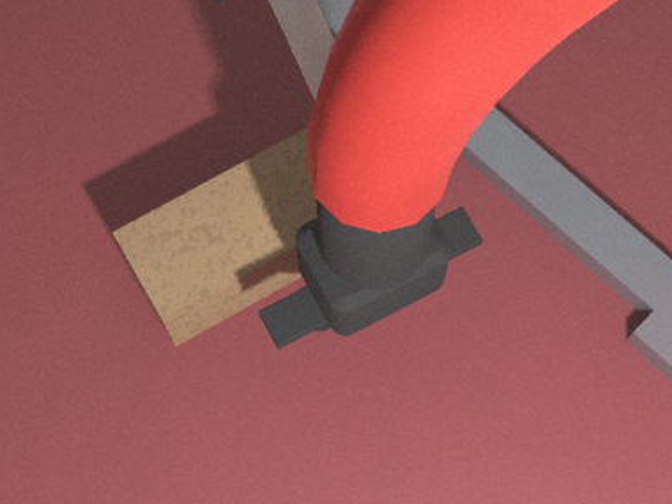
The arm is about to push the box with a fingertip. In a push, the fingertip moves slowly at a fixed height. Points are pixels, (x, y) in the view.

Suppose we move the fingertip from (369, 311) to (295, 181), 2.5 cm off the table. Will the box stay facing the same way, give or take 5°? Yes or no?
No
